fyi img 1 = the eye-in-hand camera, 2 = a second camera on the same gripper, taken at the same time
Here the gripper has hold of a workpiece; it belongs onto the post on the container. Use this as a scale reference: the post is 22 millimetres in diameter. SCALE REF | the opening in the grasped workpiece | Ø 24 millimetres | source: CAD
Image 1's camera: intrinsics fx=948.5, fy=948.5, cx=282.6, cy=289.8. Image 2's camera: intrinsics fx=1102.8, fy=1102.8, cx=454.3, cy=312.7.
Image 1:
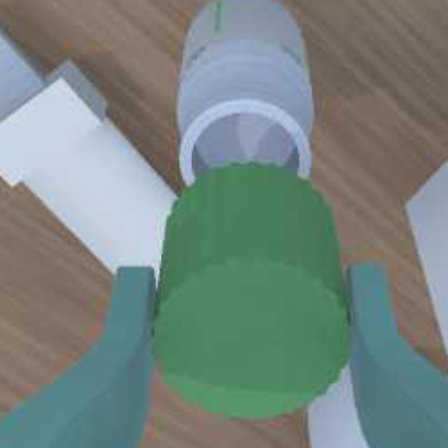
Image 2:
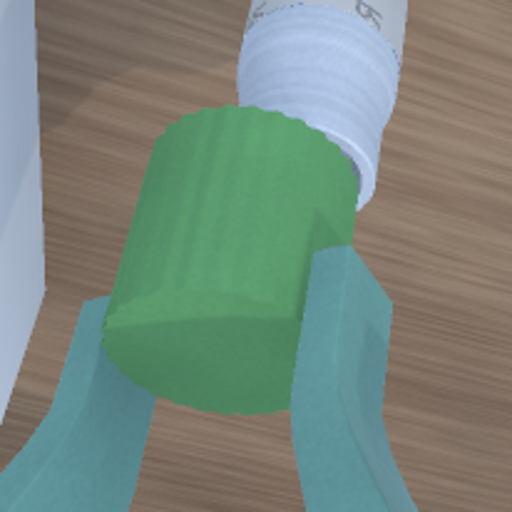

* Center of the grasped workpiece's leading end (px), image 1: (250,238)
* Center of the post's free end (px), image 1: (245,162)
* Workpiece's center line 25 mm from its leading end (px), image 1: (251,327)
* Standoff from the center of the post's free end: 8.8 mm
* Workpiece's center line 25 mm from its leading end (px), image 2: (224,331)

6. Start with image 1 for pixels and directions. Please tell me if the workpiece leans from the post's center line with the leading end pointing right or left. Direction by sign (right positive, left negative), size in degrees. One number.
0
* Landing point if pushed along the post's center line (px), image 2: (265,134)
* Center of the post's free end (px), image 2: (301,176)
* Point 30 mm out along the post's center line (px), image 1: (245,259)
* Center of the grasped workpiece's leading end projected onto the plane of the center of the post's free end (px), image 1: (250,211)
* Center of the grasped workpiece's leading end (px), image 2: (255,180)
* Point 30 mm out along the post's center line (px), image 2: (271,345)

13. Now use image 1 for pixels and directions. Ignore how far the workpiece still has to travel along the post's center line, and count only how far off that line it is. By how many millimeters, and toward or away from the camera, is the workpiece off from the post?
9.5 mm away from the camera.

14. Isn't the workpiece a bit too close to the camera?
No
